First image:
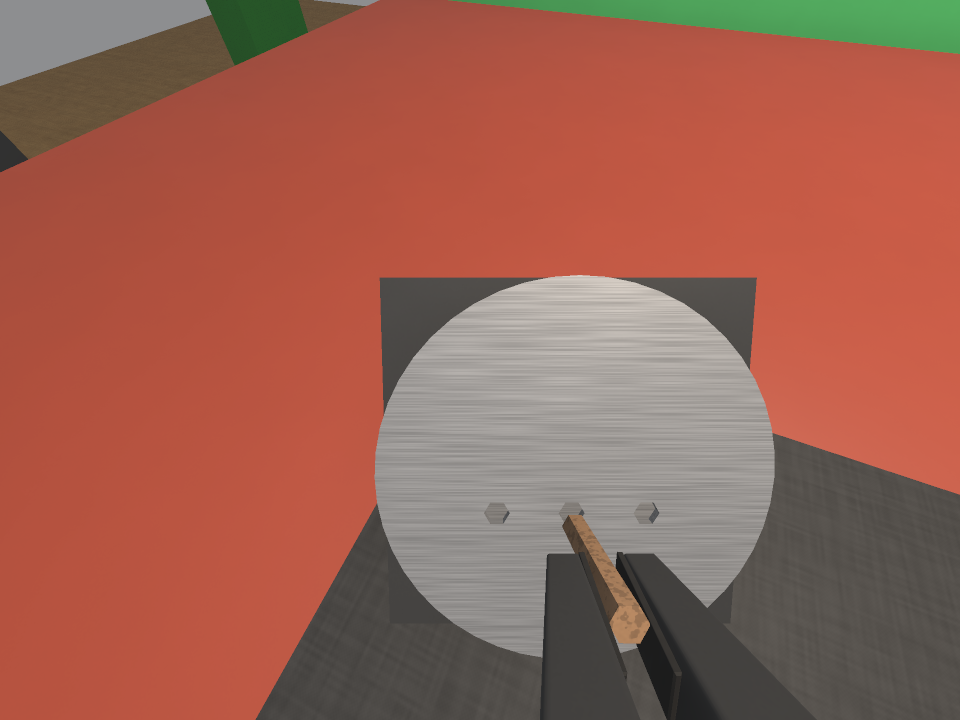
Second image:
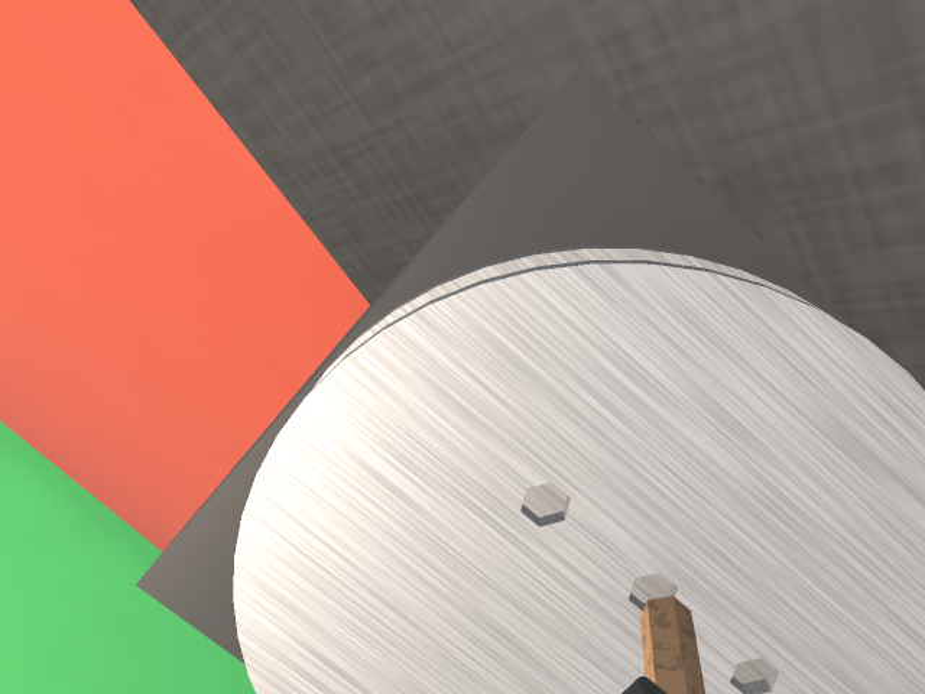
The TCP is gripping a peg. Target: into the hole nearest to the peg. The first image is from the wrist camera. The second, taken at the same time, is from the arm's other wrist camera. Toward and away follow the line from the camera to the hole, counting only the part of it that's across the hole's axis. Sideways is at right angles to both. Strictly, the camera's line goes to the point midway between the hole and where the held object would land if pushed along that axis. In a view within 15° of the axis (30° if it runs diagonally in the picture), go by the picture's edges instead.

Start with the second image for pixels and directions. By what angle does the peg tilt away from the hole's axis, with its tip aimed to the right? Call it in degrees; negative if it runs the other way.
+6.6
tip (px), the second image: [665, 614]
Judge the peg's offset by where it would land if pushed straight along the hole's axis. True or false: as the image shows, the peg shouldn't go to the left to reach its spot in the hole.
False
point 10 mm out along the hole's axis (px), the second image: [665, 638]
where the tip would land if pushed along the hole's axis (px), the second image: [658, 591]
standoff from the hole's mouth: 5 mm
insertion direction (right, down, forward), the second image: [0.07, -0.30, 0.95]
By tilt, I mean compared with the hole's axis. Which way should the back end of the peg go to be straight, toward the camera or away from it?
Toward the camera, by 4.3°.
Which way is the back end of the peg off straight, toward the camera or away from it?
Away from the camera, by 4.3°.
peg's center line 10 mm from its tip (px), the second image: [672, 670]
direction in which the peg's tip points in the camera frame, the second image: [0.16, -0.39, 0.91]
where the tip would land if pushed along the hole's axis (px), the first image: [570, 515]
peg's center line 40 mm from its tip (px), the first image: [629, 624]
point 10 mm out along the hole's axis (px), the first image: [580, 532]
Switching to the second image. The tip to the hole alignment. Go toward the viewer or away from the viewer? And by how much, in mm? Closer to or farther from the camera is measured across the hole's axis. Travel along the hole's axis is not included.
0 mm
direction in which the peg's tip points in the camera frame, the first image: [0.00, 0.03, 1.00]
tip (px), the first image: [575, 526]
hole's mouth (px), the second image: [653, 593]
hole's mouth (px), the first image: [571, 513]
